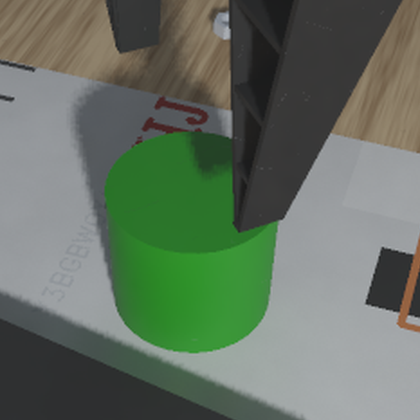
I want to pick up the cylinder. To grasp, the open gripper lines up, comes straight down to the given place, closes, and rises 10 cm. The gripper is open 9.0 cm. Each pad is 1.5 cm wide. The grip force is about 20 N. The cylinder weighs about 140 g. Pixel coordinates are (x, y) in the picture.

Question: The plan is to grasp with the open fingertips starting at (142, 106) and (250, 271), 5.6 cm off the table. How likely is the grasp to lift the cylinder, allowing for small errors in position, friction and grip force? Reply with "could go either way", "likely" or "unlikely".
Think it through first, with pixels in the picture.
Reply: Way in: clear.
Between the pads: nothing. They close 0.3 cm short of it.
Answer: unlikely
